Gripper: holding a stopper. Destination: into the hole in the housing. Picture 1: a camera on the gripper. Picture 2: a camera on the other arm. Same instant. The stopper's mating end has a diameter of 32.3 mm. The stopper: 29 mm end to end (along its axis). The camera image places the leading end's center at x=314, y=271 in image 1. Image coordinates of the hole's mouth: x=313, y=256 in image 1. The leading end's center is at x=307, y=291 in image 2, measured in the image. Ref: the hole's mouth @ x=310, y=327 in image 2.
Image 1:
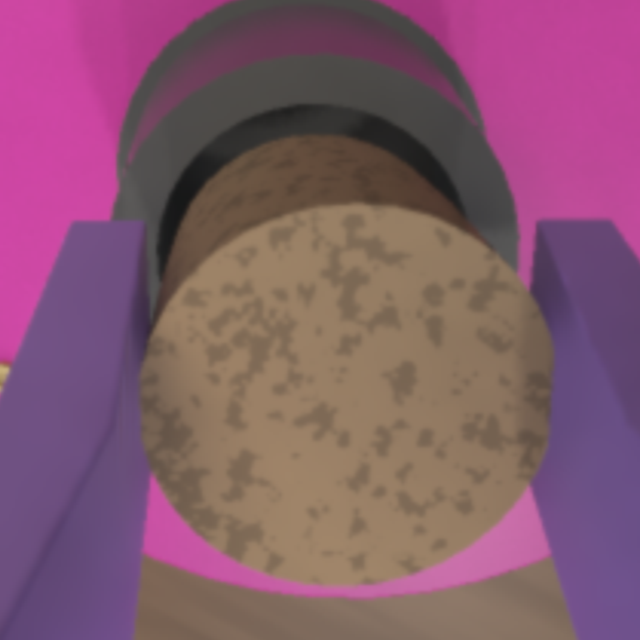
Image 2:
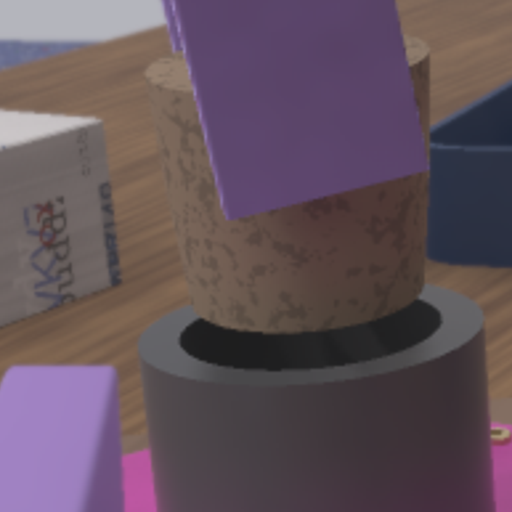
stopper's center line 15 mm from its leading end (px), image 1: x=330, y=331
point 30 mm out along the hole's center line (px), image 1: x=329, y=380
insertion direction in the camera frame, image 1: [0.01, -0.29, 0.96]
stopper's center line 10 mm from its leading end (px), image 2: x=300, y=214
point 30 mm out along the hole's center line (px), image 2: x=289, y=91
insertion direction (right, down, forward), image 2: [0.08, 0.96, 0.28]
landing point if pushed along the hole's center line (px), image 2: x=310, y=327
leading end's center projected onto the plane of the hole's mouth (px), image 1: x=312, y=255
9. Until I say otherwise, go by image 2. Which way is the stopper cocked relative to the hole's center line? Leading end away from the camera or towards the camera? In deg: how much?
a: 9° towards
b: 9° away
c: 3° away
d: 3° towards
c
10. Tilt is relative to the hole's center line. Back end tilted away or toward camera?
toward
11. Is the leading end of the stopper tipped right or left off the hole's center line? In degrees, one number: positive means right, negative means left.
0
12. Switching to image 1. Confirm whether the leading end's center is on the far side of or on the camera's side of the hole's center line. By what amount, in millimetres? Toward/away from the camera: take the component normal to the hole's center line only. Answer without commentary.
0.1 mm to the camera's side
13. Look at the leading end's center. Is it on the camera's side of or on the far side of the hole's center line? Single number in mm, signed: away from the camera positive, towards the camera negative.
-0.1
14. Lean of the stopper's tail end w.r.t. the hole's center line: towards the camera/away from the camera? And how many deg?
1° away
